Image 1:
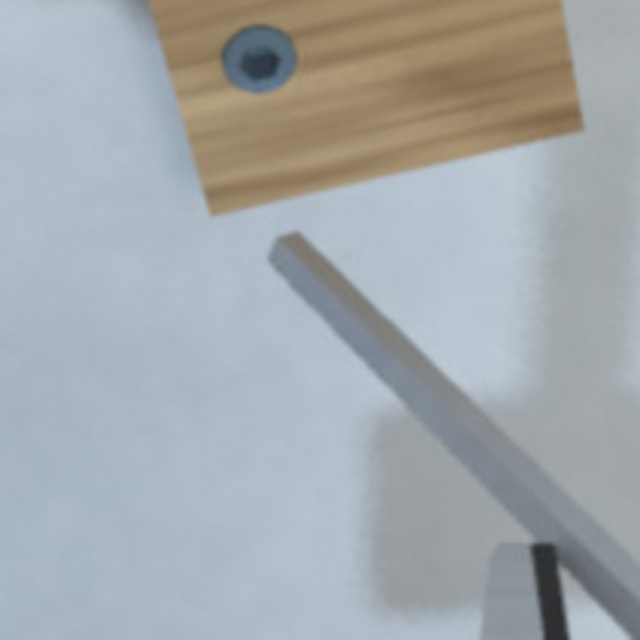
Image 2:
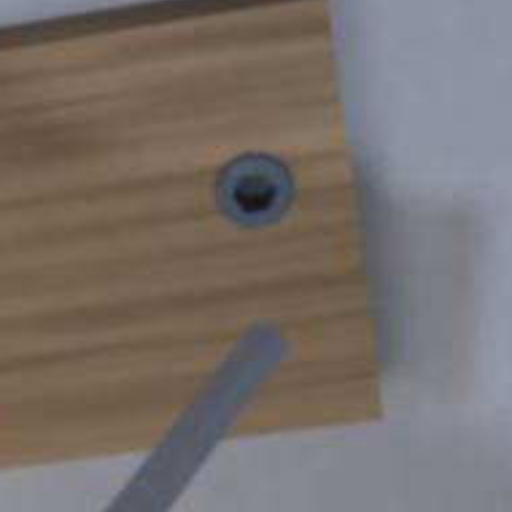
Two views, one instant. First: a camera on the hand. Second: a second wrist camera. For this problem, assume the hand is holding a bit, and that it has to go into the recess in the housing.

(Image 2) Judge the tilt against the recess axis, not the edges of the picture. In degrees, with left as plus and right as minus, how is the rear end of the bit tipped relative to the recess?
+22°

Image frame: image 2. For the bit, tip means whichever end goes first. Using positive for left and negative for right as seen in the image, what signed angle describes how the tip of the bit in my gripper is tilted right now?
-22°

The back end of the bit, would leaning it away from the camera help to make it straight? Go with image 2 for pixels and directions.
No

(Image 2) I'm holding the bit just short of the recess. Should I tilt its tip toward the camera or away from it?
Away from the camera.

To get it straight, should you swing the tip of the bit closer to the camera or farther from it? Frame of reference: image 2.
farther

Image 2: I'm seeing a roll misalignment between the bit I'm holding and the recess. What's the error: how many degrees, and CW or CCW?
11° CW

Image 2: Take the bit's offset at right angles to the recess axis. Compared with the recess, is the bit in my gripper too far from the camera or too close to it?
It's too far from the camera.

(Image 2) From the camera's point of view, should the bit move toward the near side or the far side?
Toward the near side.
